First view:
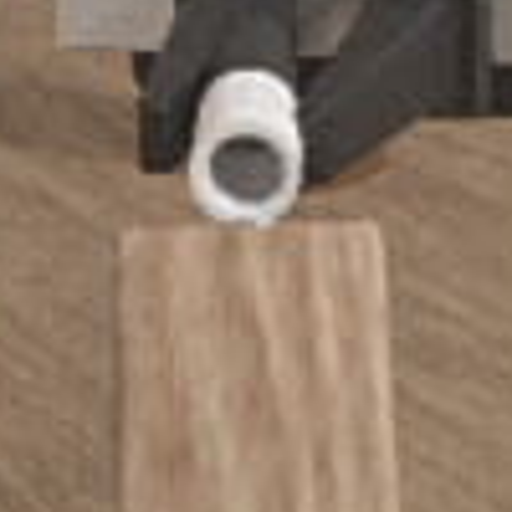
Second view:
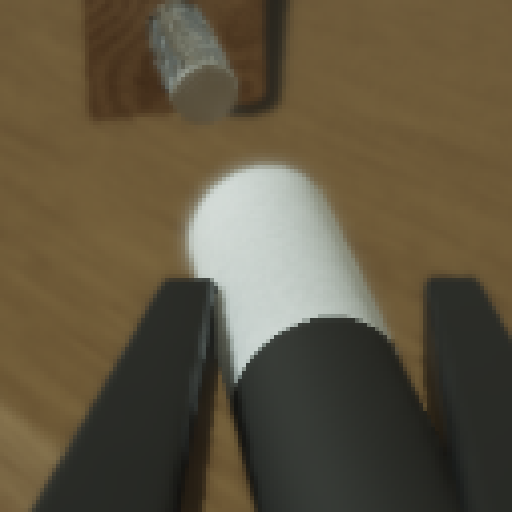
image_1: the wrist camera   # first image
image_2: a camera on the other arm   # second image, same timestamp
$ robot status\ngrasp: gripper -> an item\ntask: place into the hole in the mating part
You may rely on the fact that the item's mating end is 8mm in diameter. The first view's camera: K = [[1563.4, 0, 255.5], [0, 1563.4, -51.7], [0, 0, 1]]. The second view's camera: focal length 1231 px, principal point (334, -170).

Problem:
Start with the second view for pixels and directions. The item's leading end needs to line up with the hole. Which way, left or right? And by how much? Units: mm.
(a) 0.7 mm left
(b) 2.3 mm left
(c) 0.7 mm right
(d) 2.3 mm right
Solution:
c
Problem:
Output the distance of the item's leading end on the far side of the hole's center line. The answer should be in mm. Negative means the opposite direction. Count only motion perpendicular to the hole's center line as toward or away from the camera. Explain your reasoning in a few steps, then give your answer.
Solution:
The second view: tip at (205, 94), hole at (261, 232)
The first view: tip at (248, 252), hole at (244, 173)
Let g be the gap along the axis, d the offset away from the second view's camera, and s the offset to the right in the second view
s ≈ -0.7 mm
In the second view it looks 16.3 mm out along the axis: 0.54 g - 0.84 d = 16.3
In the first view it looks 7.9 mm out along the axis: 0.32 g + 0.93 d - 0.18 s = 7.9
Solving: g = 28.1 mm, d = -1.3 mm
So: -1.3
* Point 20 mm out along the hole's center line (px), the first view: (240, 233)
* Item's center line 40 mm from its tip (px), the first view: (254, 453)
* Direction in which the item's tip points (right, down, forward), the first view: [-0.02, -0.20, 0.98]
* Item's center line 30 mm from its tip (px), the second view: (167, 8)
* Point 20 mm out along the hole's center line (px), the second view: (226, 135)
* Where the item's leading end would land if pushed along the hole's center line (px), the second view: (250, 223)
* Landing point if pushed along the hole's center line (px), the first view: (252, 164)
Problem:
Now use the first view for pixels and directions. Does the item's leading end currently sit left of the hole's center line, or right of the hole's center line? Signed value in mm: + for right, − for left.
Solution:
0.9
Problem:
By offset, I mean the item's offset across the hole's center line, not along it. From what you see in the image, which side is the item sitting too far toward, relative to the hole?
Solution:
The right
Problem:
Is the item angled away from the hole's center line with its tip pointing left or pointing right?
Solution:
Left
